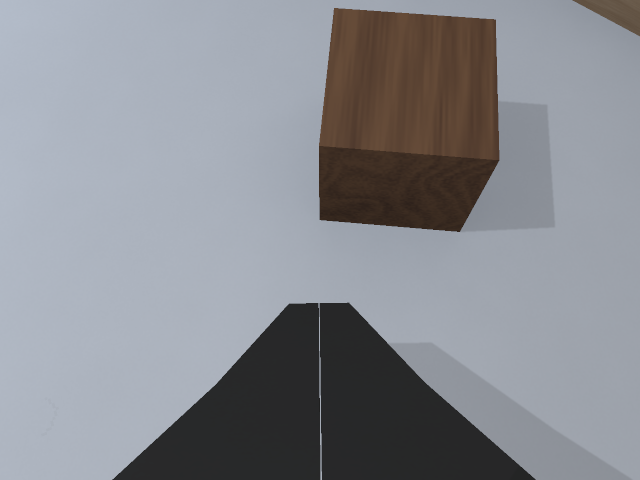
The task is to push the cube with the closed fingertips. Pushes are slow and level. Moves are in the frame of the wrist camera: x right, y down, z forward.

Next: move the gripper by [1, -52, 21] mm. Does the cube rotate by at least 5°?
Yes.

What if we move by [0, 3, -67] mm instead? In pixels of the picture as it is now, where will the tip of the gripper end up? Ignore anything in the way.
[318, 425]
